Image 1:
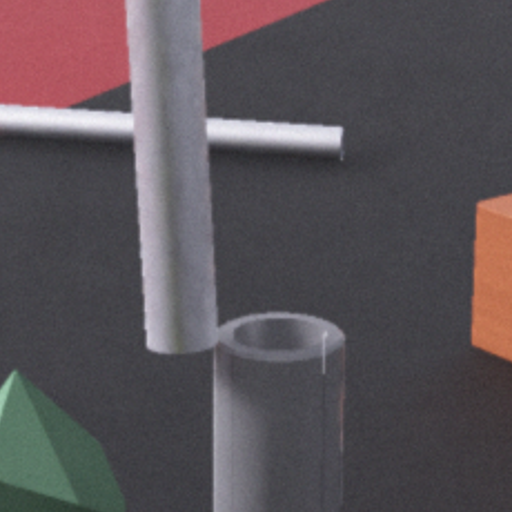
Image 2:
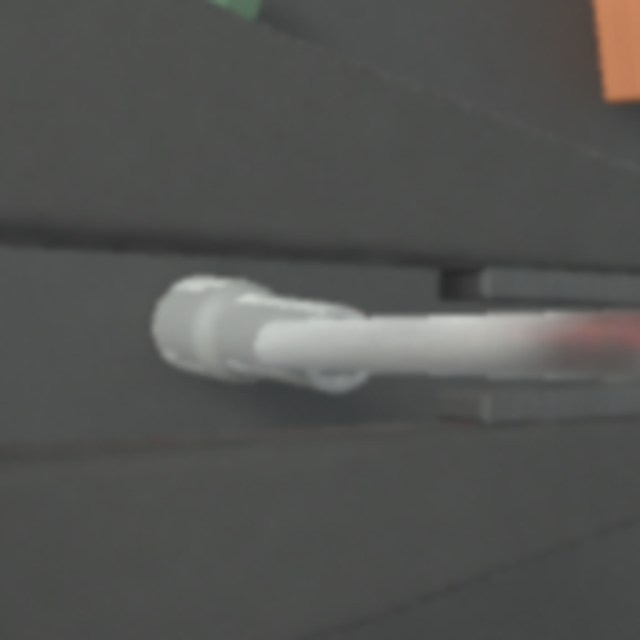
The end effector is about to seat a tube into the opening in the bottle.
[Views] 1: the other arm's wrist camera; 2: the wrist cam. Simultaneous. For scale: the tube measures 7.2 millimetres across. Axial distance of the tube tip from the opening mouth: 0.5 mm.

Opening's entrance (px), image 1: [279, 334]
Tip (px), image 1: [182, 343]
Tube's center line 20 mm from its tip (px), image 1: [171, 154]
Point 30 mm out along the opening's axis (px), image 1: [282, 57]
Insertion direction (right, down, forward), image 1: [-0.05, 0.95, 0.30]
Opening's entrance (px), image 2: [340, 349]
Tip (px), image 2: [278, 345]
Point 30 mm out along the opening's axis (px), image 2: [445, 367]
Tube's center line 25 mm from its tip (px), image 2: [358, 345]
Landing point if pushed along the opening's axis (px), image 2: [276, 345]
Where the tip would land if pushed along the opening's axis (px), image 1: [183, 347]

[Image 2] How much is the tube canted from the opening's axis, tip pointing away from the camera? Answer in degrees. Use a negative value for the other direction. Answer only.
2

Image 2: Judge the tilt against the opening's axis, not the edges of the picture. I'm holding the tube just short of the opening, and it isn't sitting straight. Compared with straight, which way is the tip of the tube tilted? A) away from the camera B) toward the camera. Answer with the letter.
A

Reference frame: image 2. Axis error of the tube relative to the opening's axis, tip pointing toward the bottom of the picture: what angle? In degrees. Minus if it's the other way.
5

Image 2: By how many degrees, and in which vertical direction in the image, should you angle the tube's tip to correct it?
5° up

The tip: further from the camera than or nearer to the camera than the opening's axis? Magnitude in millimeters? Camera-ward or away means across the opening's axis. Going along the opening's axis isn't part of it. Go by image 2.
10.6 mm nearer
